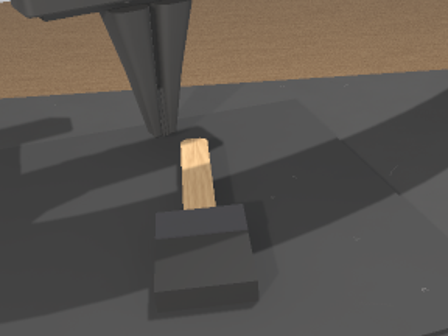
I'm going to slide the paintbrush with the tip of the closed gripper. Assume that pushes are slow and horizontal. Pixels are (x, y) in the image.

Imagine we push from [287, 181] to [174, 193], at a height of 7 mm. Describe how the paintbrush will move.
It slides, and turns counterclockwise by about 20° (seen from above).
